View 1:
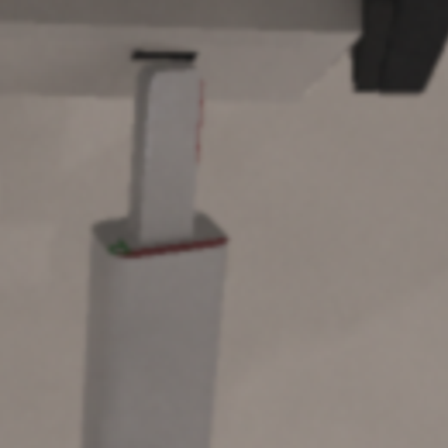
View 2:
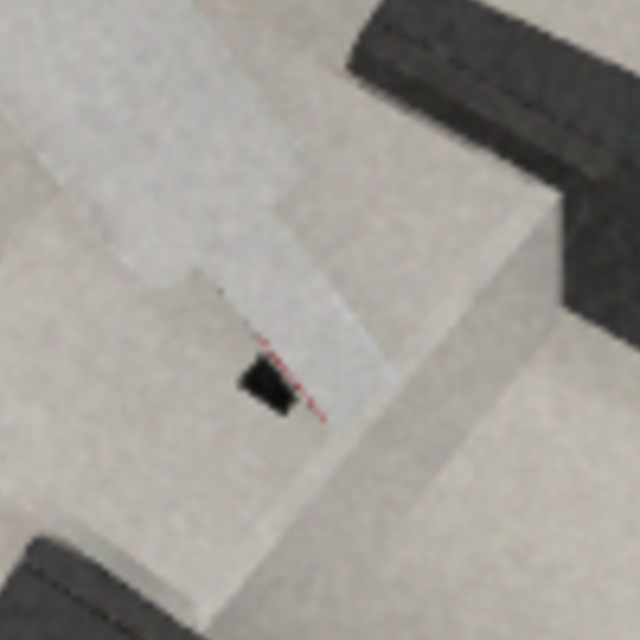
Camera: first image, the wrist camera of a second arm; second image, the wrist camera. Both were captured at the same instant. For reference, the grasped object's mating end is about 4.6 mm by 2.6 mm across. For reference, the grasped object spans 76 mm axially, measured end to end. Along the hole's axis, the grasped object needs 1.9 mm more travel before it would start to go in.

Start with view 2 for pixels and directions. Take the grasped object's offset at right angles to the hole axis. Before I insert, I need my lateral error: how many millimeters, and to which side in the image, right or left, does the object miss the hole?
3.4 mm, right
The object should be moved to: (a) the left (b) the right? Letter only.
a
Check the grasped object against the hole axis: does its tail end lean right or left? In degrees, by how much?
left, 25 deg
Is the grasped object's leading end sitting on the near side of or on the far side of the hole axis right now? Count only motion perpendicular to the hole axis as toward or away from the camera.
near side
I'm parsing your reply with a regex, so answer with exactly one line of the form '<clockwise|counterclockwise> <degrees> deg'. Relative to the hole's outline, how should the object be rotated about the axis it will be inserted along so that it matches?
counterclockwise 19 deg
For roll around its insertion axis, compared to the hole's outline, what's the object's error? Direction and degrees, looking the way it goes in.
Clockwise 19°
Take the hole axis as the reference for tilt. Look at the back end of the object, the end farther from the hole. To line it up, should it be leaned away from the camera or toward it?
Toward it
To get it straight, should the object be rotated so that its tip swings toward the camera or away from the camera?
Away from the camera
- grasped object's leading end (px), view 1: (171, 66)
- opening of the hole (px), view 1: (164, 56)
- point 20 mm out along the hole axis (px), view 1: (161, 306)
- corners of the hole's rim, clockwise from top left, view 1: (133, 50), (198, 52), (194, 61), (130, 59)
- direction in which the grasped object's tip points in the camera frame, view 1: [0.03, -0.91, -0.40]
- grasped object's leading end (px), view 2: (358, 398)
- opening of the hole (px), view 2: (288, 365)
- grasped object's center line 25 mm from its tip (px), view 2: (98, 61)
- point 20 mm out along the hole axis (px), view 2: (260, 179)
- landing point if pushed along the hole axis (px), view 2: (360, 414)
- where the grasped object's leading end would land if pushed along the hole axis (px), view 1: (171, 42)
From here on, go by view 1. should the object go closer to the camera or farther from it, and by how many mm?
farther from the camera, 4.6 mm
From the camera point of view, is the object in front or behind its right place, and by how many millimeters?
In front, 4.6 mm
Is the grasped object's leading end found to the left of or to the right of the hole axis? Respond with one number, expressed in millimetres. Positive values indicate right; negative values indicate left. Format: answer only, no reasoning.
0.6
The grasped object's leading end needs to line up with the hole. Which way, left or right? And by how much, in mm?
left, 0.6 mm
